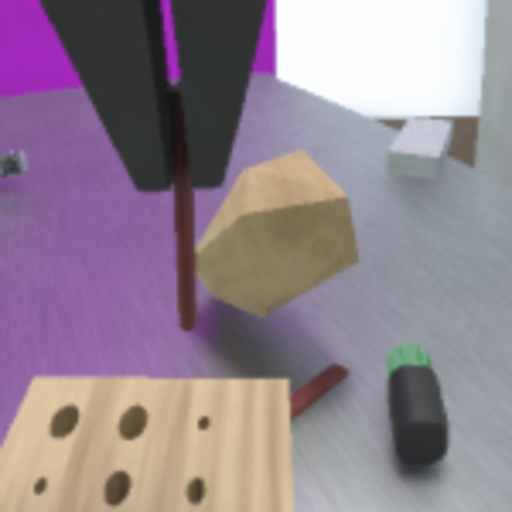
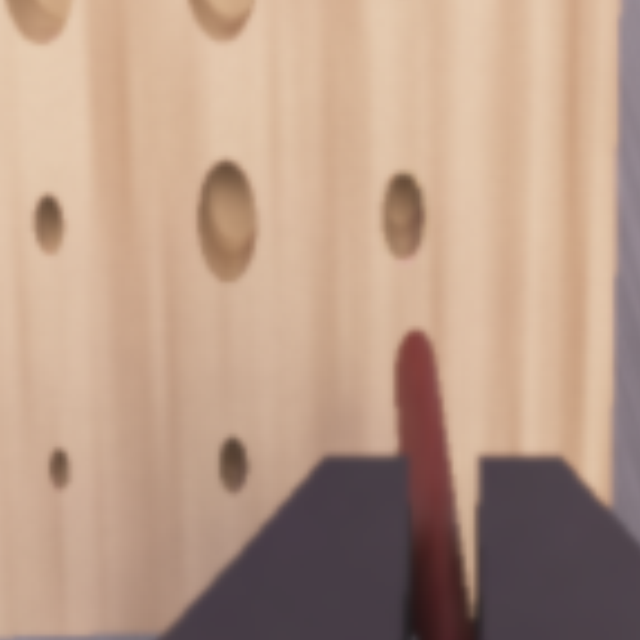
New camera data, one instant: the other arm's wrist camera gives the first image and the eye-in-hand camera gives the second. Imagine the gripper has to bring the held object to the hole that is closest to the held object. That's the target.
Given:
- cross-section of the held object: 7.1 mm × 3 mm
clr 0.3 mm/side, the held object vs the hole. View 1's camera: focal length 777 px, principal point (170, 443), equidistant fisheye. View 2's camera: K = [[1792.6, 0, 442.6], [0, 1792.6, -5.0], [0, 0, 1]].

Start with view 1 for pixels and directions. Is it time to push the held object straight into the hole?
Yes. It's lined up and straight, so guide it straight in.
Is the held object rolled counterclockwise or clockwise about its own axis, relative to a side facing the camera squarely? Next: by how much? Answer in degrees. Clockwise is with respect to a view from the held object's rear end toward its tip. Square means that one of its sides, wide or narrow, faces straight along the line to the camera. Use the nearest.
Hard to tell from this view: somewhere between 24° clockwise and 10° counterclockwise. I'd look again from closer, or from another side.
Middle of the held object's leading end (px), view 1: (188, 321)
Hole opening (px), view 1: (196, 489)
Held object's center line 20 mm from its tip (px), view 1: (183, 203)
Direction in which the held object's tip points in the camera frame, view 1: [0.04, 0.81, 0.59]
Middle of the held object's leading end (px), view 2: (415, 379)
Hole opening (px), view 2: (403, 218)
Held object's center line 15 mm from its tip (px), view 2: (427, 485)
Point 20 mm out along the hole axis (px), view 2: (411, 302)
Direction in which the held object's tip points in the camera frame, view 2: [-0.06, -0.19, 0.98]
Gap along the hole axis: 3.45 cm
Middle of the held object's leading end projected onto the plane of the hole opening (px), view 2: (401, 217)
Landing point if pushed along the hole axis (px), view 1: (195, 489)
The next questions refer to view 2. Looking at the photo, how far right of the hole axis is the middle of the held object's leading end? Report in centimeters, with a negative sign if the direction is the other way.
-0.02
